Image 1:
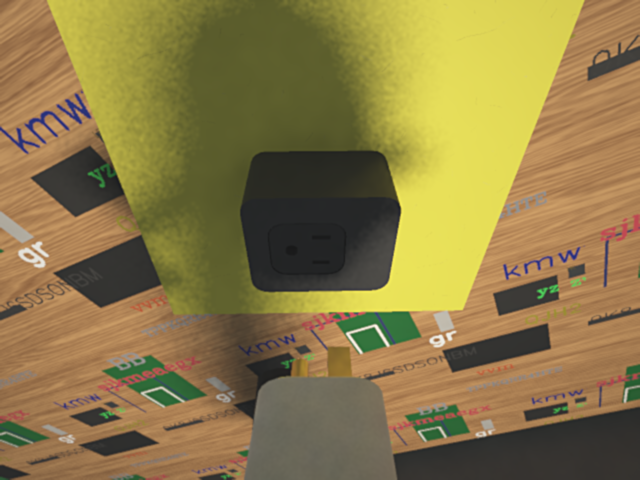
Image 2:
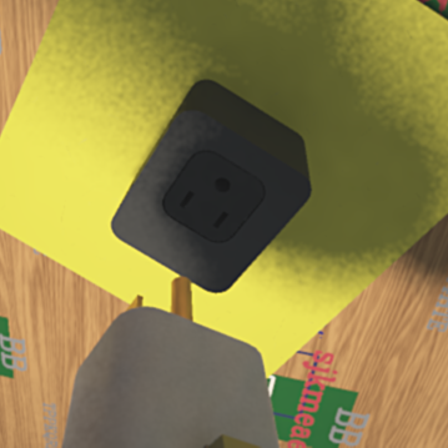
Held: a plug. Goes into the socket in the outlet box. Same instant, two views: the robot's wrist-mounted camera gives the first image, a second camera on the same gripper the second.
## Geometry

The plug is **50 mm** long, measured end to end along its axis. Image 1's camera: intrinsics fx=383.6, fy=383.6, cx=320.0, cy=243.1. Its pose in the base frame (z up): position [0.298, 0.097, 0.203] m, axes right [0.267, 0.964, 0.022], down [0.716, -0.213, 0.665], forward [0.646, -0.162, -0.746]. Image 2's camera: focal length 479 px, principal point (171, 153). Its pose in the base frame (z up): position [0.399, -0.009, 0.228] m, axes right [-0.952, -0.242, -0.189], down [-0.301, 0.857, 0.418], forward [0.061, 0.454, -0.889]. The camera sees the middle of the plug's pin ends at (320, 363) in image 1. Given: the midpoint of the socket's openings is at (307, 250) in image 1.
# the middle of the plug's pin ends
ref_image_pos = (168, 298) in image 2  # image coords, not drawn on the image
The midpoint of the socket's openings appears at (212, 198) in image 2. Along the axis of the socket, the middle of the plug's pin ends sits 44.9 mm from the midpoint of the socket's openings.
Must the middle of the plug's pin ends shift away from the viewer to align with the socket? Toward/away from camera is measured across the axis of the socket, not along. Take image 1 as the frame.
no
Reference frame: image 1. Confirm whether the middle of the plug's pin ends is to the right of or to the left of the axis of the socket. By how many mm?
right, 3.9 mm
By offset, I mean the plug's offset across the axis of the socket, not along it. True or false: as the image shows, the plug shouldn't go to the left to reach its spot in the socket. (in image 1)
False
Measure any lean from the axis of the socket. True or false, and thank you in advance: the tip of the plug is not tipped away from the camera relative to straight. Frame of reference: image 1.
False
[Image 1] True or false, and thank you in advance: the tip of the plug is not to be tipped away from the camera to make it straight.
True
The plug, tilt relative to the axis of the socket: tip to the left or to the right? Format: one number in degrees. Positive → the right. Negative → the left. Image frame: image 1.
1
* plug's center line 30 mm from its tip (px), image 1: (320, 465)
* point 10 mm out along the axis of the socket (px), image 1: (307, 269)
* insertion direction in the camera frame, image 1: [-0.02, -0.67, 0.75]
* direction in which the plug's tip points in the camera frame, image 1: [0.00, -0.50, 0.87]
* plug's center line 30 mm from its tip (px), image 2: (167, 425)
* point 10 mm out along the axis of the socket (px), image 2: (208, 215)
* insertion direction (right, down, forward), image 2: [0.19, -0.42, 0.89]
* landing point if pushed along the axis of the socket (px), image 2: (196, 201)
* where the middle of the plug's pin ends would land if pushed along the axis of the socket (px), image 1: (317, 257)
